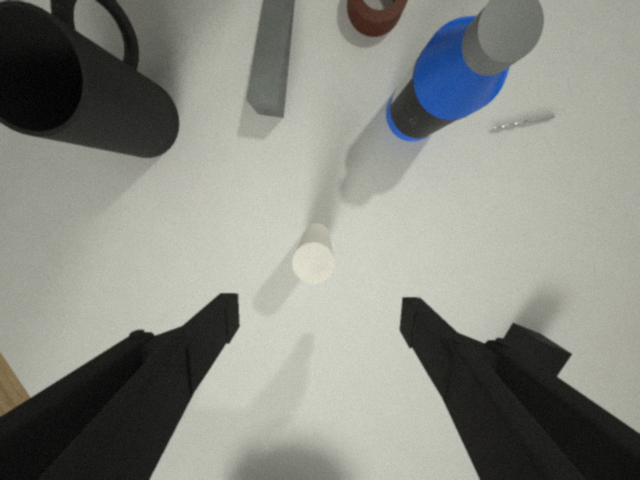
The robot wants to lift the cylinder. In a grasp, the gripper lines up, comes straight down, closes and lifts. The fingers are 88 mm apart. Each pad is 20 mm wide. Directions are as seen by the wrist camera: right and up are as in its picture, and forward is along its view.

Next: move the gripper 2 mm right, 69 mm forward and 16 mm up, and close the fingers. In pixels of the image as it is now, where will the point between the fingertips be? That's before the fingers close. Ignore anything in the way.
[322, 268]

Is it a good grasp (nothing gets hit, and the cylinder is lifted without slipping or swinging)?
No.

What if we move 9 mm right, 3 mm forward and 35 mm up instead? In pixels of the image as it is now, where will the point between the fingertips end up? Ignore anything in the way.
[335, 247]

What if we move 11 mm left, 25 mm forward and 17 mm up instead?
[303, 274]

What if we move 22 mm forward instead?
[319, 301]

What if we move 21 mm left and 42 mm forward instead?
[290, 294]
